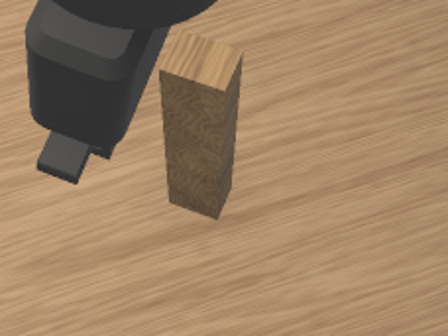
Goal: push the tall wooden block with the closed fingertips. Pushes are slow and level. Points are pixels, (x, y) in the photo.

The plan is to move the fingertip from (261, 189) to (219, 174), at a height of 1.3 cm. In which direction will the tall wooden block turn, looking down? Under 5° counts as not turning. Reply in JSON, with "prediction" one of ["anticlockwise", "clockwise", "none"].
{"prediction": "anticlockwise"}
